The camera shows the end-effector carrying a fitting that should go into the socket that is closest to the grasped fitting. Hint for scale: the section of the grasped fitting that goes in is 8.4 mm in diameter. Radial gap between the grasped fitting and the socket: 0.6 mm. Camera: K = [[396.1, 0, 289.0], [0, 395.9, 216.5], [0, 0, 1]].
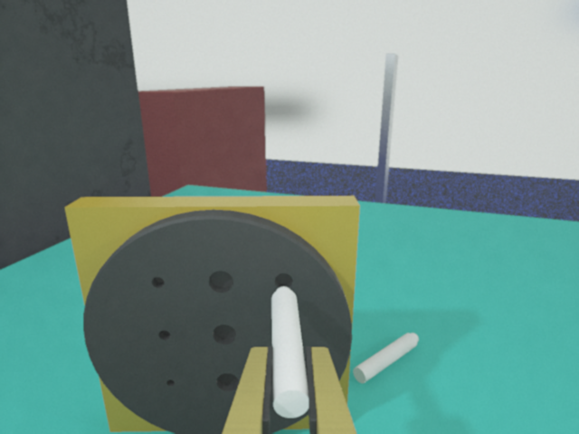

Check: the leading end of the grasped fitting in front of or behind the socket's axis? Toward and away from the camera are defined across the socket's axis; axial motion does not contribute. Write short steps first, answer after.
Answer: Tip at [283, 293], socket at [283, 281]
Gap along the axis ≈ 9.9 mm
Pushed straight in, it lands at [283, 284]
Its miss has a component of 2.6 px away from the viewer
Scale that way ≈ 1.65 px/mm
Offset = 2.6 / 1.65 = 1.6 mm
Answer: Behind
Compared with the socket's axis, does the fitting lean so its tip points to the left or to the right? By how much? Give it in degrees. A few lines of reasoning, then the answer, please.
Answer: Tip at [283, 293]
50 mm back along its center line: [288, 360]
If it were straight, that would be at [284, 359]
The difference has a component of 4.3 px to the right
At about 2.53 px/mm, that's 4.3 / 2.53 = 1.7 mm
Its tail end leans asin(1.7 / 50) = 2° that way, so its tip points to the left
Answer: Left, 2 degrees
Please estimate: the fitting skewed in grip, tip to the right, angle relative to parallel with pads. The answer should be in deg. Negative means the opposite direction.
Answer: -3
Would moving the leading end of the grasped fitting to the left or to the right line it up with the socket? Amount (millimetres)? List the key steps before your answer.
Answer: Tip at [283, 293], socket at [283, 281]
Gap along the axis ≈ 9.9 mm
Pushed straight in, it lands at [283, 284]
Its miss has a component of 0.1 px to the left
Scale that way ≈ 1.86 px/mm
Offset = 0.1 / 1.86 = 0.1 mm
Answer: Right, 0.1 mm
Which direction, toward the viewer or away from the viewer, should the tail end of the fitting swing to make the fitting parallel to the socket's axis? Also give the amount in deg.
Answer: Toward, 1 degree
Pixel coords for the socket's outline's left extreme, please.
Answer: [274, 281]
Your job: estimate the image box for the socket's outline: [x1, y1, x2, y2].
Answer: [274, 273, 292, 289]
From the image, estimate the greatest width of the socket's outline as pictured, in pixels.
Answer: 18 px
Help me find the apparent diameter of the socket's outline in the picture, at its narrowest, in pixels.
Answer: 16 px
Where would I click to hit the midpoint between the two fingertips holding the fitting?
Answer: [289, 353]
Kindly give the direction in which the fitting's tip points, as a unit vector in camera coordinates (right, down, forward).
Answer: [-0.05, -0.34, 0.94]
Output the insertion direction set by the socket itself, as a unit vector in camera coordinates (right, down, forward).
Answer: [-0.02, -0.34, 0.94]
